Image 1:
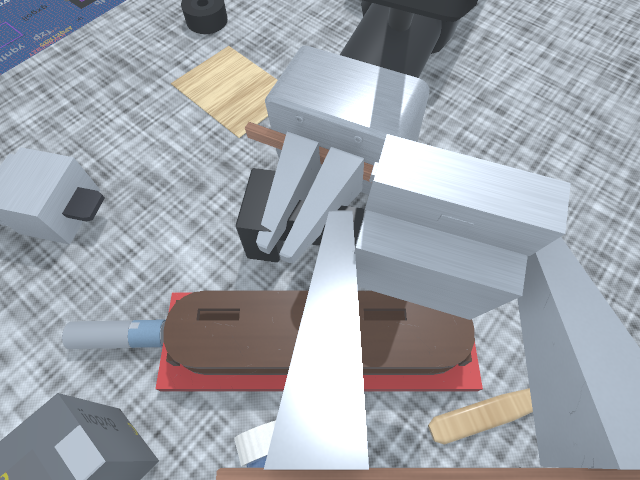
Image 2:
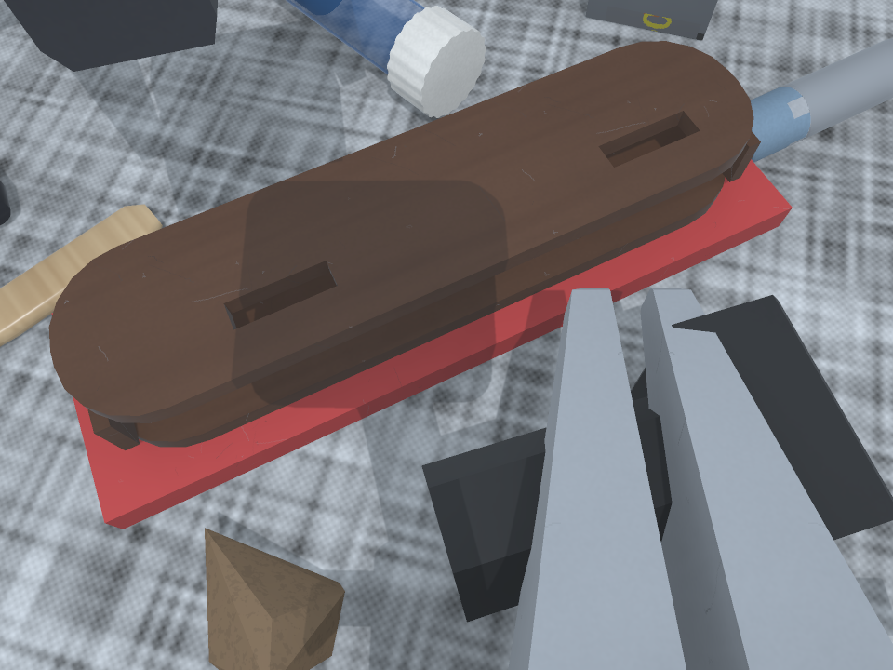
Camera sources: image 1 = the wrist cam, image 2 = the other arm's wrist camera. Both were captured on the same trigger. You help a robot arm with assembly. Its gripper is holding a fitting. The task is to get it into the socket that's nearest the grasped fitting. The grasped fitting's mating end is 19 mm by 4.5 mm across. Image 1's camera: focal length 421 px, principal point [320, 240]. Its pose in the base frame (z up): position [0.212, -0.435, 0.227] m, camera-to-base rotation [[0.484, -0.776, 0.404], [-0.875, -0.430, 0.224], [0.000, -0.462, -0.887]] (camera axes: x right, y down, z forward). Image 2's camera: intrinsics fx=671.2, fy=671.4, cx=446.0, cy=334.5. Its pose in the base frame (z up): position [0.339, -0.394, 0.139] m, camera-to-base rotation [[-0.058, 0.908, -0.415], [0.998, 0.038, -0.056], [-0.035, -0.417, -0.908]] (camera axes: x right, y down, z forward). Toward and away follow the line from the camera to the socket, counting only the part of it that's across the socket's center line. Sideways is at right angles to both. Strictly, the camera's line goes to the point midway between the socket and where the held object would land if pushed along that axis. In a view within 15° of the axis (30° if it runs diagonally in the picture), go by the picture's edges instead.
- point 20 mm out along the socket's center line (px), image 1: [391, 300]
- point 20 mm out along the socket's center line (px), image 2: [248, 236]
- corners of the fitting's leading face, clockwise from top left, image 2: [78, 50], [215, 23], [214, 44], [73, 71]
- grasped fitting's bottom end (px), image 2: [145, 47]
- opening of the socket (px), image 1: [385, 314]
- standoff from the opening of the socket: 57.5 mm

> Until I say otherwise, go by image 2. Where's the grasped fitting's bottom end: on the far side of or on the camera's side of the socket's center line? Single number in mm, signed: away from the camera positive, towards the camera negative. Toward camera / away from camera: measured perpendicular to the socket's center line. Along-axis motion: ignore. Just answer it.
0.2
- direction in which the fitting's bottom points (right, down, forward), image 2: [0.11, 0.51, 0.85]
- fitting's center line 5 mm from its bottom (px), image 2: [121, 5]
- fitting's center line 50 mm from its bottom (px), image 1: [449, 211]

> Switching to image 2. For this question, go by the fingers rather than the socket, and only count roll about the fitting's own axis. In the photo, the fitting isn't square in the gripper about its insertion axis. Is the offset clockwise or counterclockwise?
Clockwise
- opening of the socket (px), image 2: [280, 294]
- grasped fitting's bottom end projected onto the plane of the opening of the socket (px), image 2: [280, 293]
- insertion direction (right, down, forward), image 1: [0.00, 0.46, 0.89]
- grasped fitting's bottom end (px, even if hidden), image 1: [406, 267]

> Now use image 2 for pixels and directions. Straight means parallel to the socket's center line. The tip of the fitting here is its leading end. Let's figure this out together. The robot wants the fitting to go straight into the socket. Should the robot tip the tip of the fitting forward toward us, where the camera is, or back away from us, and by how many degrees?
Back away from us, 7.6 degrees.

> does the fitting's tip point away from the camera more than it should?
no

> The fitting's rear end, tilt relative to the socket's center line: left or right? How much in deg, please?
left, 0.7 deg
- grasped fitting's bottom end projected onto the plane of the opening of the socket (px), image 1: [385, 314]

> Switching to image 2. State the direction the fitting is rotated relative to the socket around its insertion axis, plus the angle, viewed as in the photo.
clockwise, 16.7°

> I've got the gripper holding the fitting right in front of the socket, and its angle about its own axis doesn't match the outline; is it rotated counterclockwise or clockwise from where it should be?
It's rotated 16.7° clockwise from where it should be.

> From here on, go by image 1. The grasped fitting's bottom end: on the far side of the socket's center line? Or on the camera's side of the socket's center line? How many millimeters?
camera's side, 0.2 mm

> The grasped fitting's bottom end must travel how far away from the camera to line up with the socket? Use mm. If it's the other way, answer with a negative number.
0.2
